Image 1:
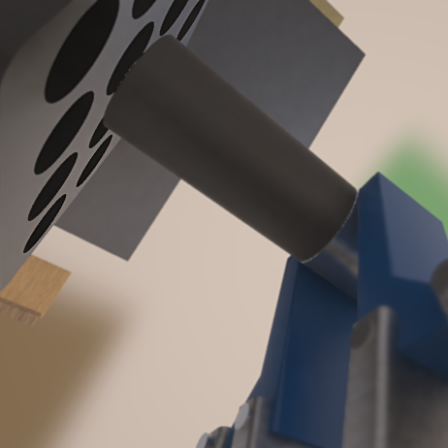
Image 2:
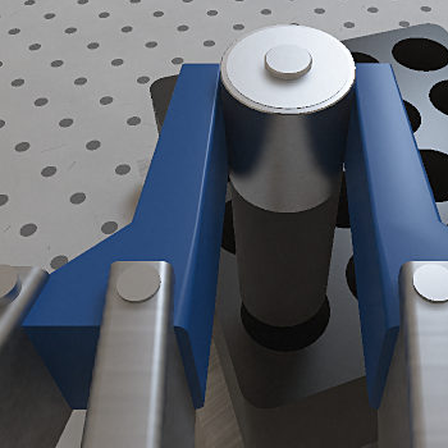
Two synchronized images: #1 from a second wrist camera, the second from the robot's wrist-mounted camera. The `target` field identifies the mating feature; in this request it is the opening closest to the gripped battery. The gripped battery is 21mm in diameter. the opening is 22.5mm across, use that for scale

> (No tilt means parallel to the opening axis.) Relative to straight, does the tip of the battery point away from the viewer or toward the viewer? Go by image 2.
away
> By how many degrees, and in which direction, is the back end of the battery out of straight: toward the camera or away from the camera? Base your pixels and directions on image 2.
5°, toward the camera
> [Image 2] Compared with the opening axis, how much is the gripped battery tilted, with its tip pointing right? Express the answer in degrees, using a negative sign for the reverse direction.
-1
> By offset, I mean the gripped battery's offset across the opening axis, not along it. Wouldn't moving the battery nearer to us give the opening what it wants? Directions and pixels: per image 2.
Yes
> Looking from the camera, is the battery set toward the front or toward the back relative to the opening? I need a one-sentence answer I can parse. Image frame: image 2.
It is set toward the back.
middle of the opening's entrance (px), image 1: x=83, y=49
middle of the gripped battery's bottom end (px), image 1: x=137, y=80
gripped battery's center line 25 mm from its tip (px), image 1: x=250, y=166
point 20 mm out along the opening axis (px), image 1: x=190, y=122
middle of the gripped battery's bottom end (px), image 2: x=283, y=286
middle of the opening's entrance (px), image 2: x=285, y=309
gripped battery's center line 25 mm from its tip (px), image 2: x=284, y=228
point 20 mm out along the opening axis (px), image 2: x=285, y=262
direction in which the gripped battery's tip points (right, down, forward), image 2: [-0.02, 0.67, 0.74]
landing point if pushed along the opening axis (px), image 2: x=283, y=306
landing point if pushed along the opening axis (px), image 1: x=87, y=45
